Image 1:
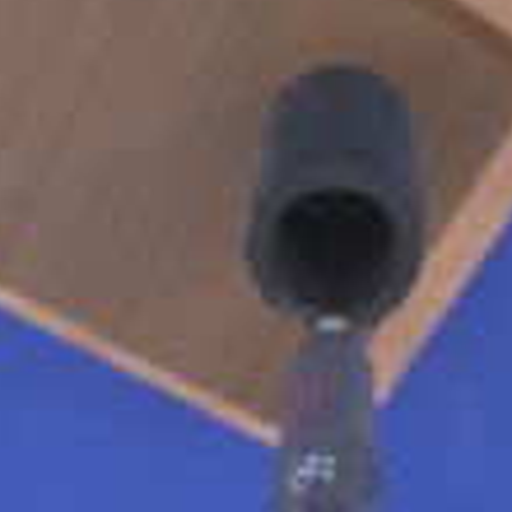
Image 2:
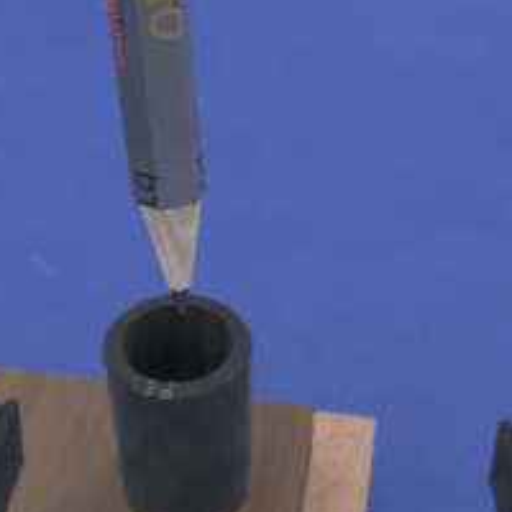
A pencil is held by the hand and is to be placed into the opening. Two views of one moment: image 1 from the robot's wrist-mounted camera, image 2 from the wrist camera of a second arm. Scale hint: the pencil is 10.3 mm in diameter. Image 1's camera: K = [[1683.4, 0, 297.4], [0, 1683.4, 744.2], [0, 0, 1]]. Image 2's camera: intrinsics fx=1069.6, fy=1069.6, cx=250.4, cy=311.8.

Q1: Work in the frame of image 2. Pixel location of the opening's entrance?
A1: (177, 342)
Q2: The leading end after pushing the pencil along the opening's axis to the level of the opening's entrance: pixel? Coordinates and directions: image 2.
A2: (185, 360)
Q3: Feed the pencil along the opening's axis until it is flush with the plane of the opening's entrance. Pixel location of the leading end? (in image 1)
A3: (334, 282)
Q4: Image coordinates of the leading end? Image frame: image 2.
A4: (182, 312)
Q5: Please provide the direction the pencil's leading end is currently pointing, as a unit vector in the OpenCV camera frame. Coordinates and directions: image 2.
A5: [0.06, 0.85, 0.52]
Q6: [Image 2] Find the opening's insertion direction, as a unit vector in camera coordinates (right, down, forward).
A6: [0.00, 0.73, 0.68]
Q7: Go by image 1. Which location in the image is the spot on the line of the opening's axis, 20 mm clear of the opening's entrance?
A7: (330, 326)
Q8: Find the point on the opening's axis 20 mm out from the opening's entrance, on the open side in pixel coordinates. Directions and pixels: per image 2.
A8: (170, 243)
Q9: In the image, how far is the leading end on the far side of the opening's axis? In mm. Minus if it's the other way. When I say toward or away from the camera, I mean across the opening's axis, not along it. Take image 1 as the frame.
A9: 4.3
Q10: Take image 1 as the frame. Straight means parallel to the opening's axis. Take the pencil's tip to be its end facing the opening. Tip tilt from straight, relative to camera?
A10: 12° away from the camera.
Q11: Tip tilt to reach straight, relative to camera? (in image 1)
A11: 12° toward the camera.
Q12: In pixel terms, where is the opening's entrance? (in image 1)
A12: (334, 252)
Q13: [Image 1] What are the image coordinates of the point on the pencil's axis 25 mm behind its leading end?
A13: (330, 380)
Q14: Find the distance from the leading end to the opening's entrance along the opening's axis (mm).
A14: 10.0
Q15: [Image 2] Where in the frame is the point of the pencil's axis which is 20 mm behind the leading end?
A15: (168, 189)
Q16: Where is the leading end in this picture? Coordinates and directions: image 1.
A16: (332, 319)
